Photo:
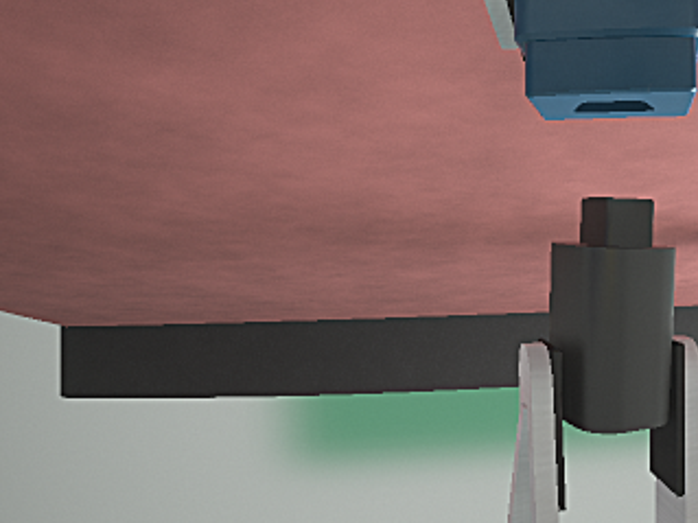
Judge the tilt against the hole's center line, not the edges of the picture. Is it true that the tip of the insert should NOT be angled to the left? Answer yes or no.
no

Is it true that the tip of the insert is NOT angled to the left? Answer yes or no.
yes

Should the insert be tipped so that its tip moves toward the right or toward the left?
Its tip should move toward the left.

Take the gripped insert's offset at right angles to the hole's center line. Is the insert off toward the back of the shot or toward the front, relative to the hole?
Toward the front

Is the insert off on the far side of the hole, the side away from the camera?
No
